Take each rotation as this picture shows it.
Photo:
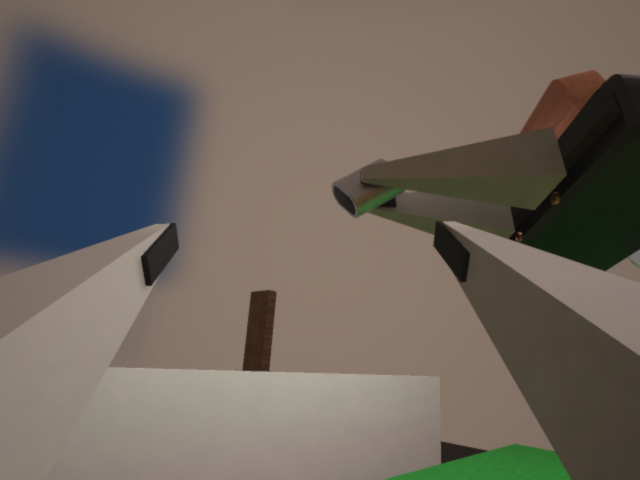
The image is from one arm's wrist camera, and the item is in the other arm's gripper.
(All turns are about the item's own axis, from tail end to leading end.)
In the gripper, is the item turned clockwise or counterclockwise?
counterclockwise
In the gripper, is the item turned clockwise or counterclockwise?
counterclockwise
